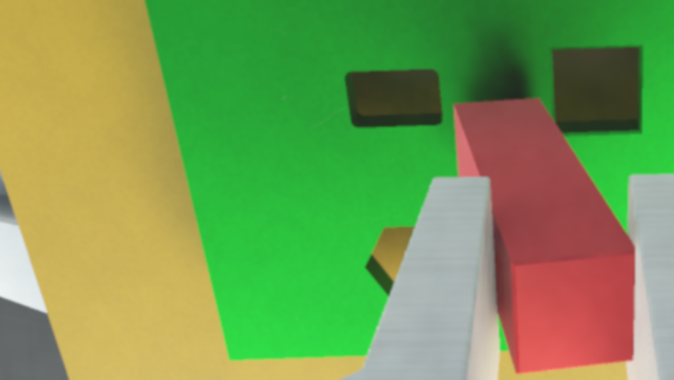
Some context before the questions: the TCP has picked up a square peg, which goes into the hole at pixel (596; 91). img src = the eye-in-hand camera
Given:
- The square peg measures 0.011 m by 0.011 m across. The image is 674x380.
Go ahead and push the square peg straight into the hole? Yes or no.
No. Swing the square peg's rear end 10° left and 4° away from the camera, pivoting on its tip. Shift the square peg 1.27 cm right and 0.61 cm toward the camera. Then slide it straight in.
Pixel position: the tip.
[498, 141]
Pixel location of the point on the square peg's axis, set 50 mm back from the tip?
[574, 311]
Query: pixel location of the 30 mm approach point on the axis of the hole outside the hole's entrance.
[607, 182]
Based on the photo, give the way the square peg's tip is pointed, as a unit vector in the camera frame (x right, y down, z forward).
[-0.20, -0.44, 0.88]
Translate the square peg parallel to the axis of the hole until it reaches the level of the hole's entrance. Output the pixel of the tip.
[499, 134]
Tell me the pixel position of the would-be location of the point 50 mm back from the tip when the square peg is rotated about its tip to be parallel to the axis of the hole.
[471, 344]
